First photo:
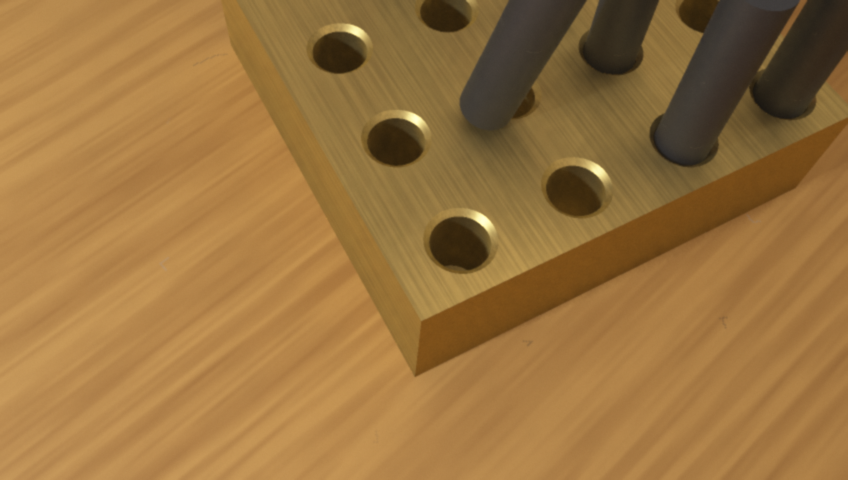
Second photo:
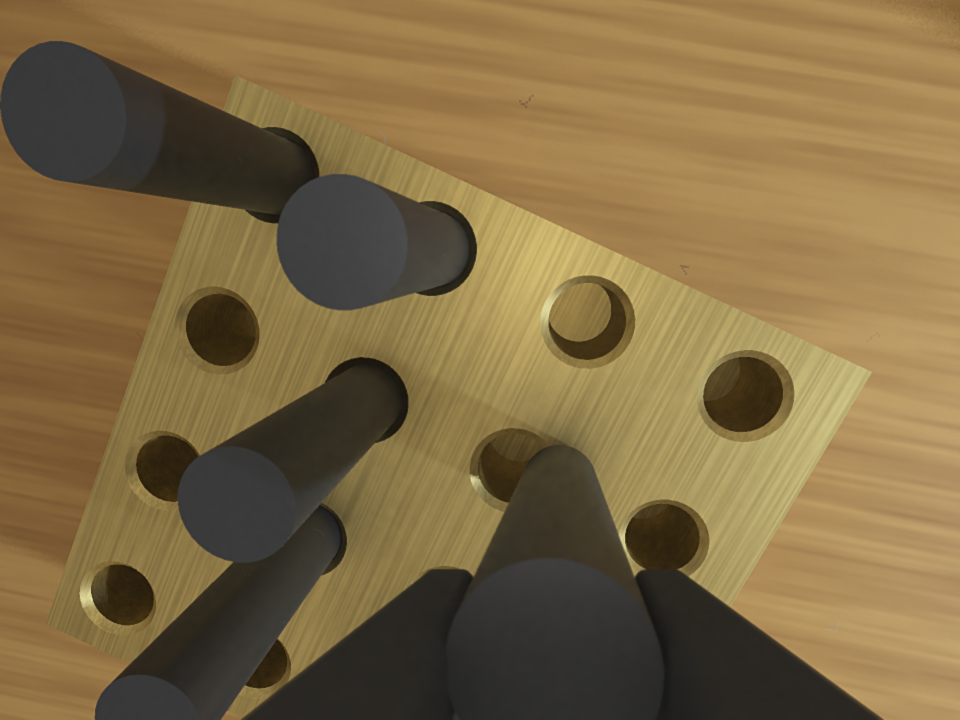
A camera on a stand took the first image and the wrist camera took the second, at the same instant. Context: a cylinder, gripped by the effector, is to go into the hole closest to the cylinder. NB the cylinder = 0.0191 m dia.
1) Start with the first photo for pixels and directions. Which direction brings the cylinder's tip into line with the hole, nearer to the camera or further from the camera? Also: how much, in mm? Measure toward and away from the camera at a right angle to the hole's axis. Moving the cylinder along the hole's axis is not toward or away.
Further, 10.4 mm
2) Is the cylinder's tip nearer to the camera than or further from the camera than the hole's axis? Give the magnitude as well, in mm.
Nearer, 10.4 mm
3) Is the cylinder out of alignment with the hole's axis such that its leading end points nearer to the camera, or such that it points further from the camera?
Further
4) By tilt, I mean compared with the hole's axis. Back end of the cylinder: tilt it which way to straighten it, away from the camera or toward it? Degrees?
Away from the camera, 3.4°
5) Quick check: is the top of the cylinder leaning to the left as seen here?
No.
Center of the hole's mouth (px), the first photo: (507,92)
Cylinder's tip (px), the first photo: (486,106)
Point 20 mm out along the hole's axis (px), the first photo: (516,53)
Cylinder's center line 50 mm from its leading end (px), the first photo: (538,14)
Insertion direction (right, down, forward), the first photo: [-0.04, 0.49, 0.87]
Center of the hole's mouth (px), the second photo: (513,471)
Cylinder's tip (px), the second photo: (559,481)
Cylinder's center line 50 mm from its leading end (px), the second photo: (557,524)
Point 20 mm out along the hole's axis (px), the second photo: (509,500)
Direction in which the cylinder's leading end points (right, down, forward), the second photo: [0.12, 0.04, 0.99]
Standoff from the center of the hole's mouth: 3.3 mm
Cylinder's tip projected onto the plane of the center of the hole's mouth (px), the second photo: (559,477)
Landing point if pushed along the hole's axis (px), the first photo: (485,112)
